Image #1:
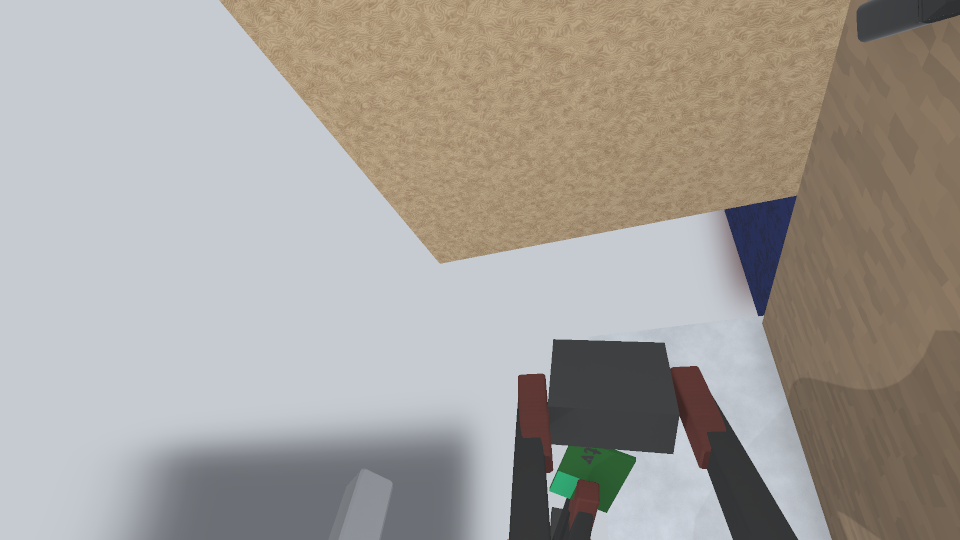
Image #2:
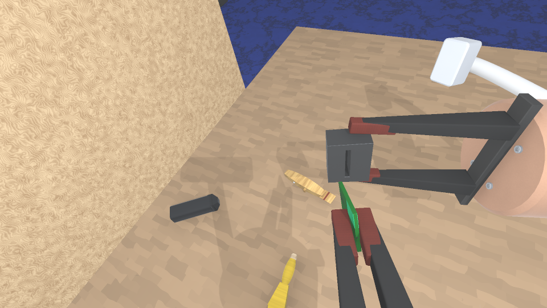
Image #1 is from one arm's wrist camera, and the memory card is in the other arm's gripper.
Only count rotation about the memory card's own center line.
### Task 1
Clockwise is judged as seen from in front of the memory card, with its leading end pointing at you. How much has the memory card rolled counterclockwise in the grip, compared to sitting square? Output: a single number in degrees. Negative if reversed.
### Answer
-4.9
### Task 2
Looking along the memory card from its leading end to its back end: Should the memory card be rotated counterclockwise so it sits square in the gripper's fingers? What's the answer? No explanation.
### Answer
yes
